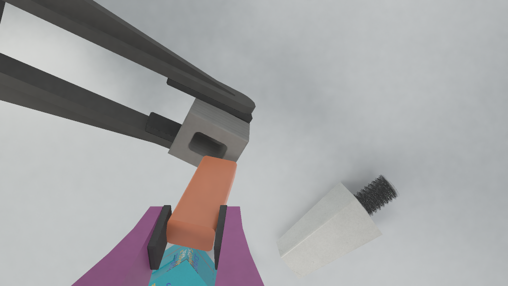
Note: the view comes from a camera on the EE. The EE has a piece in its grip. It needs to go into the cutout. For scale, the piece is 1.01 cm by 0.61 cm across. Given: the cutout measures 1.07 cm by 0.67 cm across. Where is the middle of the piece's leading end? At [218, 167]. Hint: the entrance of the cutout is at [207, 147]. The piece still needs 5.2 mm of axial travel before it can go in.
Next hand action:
Tilt the piece's back end 6° right, pivoting on its tip. Twist it 19° clockwise, as seen from its back end. Move the piece 4.6 mm left and 2.9 mm towards the camera. Then guide it straight in.

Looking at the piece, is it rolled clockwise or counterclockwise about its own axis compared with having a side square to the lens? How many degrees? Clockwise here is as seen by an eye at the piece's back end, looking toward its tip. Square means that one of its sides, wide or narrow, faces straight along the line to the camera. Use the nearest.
12° counterclockwise

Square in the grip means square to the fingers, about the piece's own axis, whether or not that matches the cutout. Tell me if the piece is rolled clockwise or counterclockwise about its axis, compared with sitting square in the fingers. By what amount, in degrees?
11° clockwise
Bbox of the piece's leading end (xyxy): [200, 154, 237, 180]
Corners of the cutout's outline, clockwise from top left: [196, 130], [228, 146], [218, 164], [186, 148]
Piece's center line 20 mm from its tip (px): [203, 204]
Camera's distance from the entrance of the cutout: 10.8 cm
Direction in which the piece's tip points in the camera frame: [0.10, -0.37, 0.92]
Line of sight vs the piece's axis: 28°
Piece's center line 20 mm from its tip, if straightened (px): [210, 208]
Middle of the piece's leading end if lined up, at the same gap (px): [205, 155]
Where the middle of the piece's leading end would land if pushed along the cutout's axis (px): [220, 159]
